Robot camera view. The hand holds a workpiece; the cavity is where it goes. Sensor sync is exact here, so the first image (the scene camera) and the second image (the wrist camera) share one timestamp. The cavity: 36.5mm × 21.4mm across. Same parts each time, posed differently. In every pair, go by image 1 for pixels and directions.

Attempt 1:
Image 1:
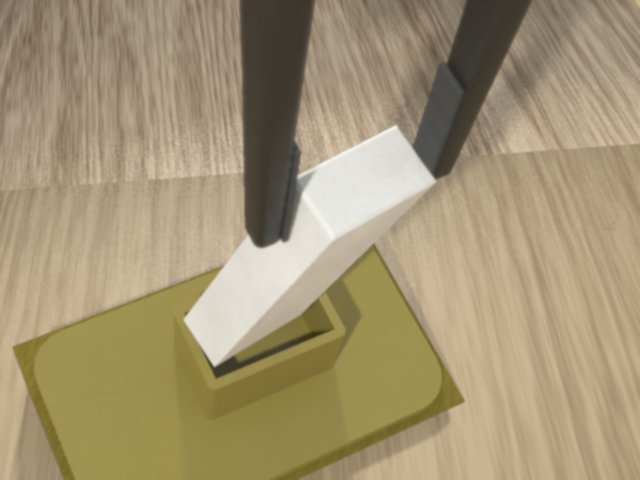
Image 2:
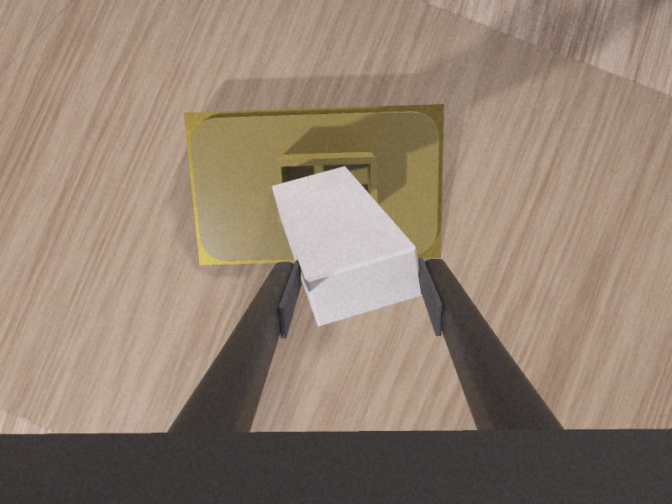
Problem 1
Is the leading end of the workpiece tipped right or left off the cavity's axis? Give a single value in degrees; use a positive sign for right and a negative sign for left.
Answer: -15
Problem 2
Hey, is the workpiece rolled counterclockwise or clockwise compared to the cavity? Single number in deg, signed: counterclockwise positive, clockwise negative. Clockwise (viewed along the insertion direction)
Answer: 11
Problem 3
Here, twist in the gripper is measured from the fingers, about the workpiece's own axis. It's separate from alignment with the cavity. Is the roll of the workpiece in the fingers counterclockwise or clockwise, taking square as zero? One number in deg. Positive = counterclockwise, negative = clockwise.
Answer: 10

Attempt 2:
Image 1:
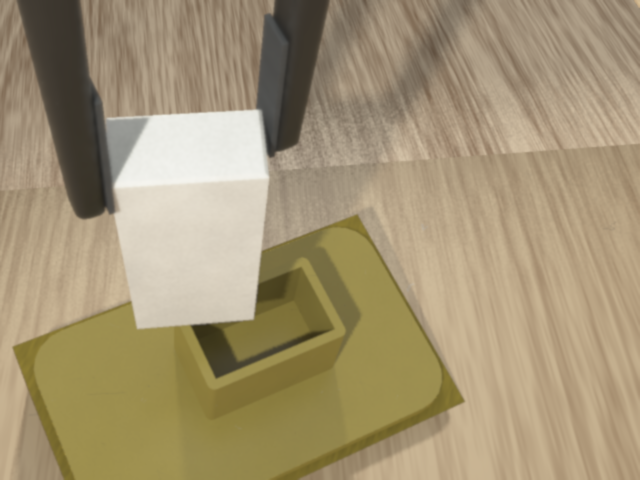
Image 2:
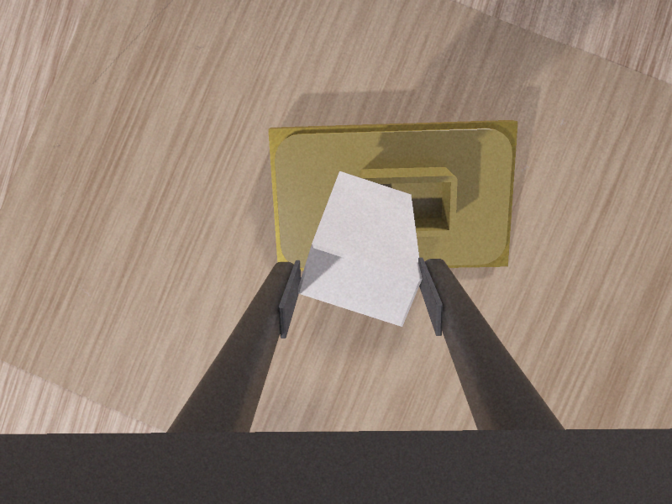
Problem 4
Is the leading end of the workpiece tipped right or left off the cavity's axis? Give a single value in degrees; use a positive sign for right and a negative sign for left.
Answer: 1
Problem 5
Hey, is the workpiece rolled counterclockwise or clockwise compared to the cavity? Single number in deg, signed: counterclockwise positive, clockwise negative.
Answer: -19
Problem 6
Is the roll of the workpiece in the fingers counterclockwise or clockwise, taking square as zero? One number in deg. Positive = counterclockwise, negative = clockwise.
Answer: -19

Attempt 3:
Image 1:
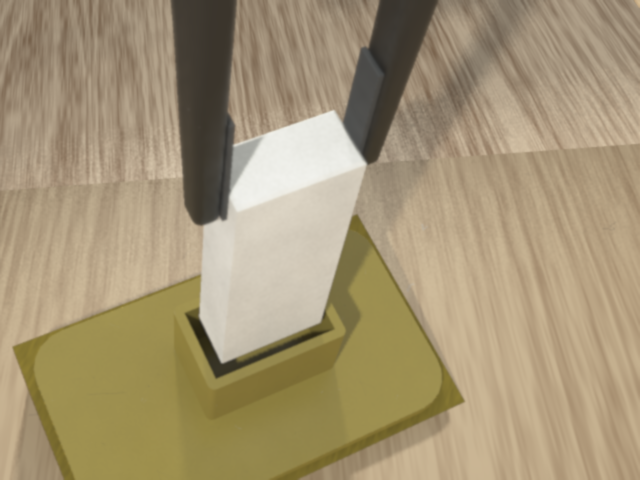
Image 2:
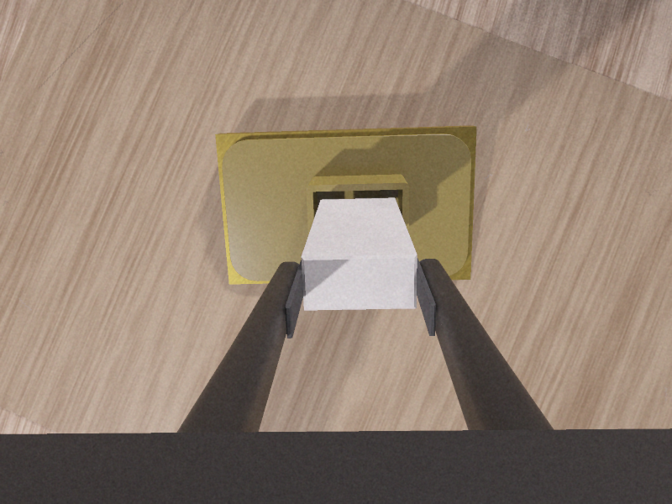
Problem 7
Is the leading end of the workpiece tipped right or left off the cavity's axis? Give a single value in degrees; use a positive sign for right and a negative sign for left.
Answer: 0
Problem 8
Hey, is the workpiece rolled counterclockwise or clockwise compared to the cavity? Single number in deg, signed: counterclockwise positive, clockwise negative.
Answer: 0
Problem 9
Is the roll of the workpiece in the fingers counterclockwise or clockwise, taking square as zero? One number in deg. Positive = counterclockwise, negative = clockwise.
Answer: 0

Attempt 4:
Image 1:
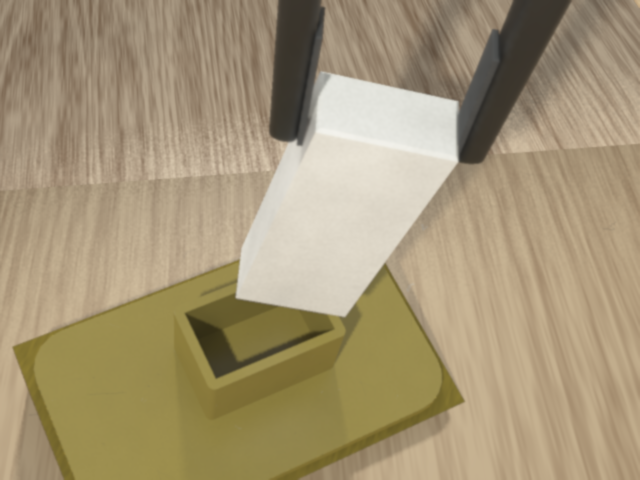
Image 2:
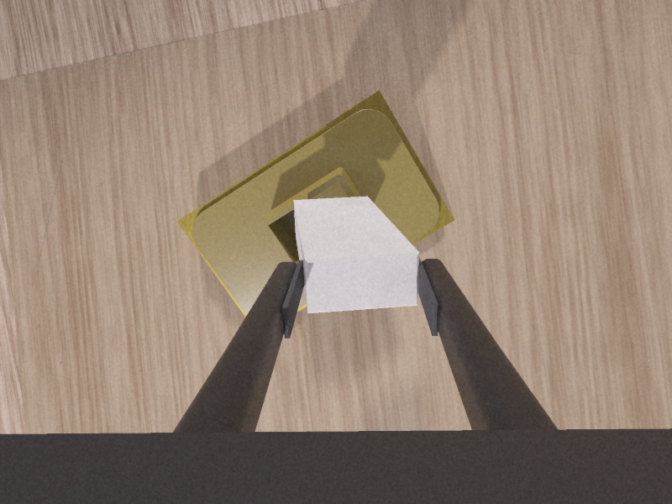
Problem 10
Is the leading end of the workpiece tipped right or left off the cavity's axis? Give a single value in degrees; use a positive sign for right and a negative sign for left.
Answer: -8
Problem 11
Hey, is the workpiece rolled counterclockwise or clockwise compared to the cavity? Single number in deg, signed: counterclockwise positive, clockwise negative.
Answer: -30
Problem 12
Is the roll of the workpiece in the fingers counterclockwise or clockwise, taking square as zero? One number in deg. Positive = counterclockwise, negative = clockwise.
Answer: 0

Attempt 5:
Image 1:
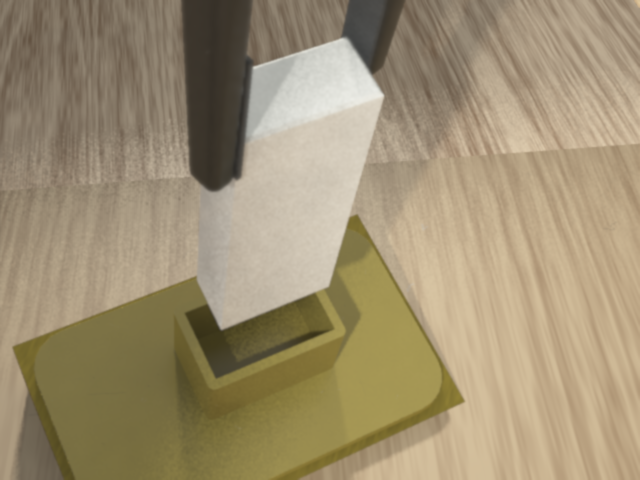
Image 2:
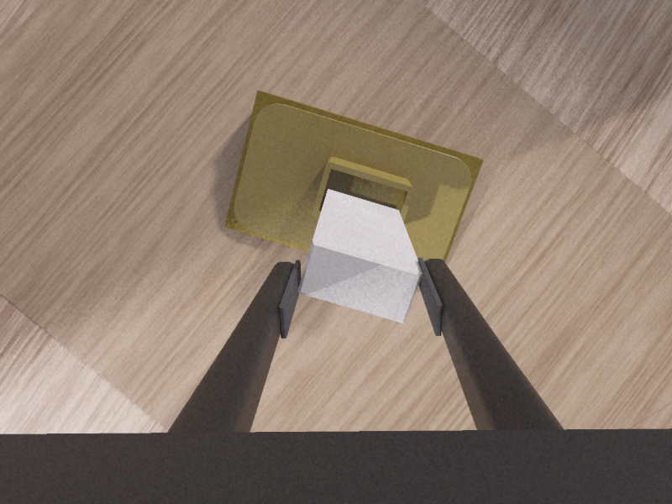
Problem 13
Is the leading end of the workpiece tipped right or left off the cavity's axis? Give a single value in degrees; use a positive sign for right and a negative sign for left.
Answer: 0
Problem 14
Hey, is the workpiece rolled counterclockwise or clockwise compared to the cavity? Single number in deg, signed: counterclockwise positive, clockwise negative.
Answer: 0
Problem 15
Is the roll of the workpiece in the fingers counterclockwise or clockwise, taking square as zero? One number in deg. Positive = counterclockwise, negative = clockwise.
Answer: -18
